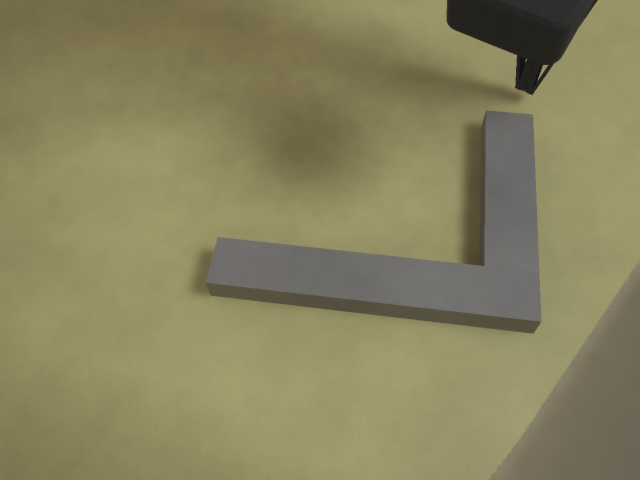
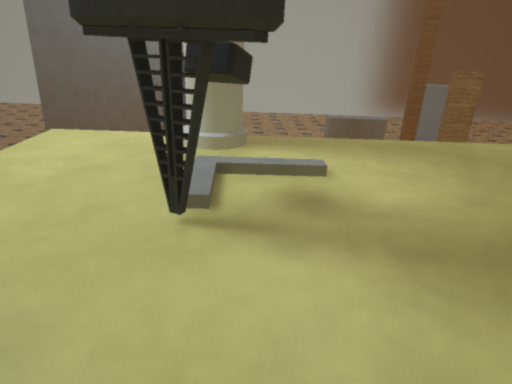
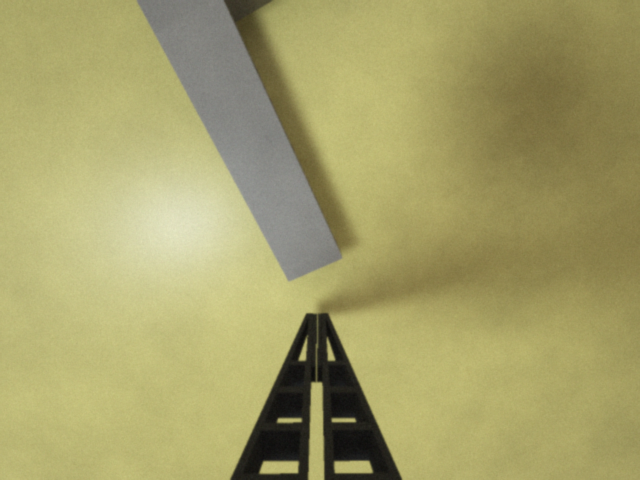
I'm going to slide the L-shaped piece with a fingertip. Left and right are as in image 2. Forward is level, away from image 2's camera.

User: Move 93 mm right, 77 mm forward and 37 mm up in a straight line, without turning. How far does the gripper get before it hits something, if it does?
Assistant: All the way
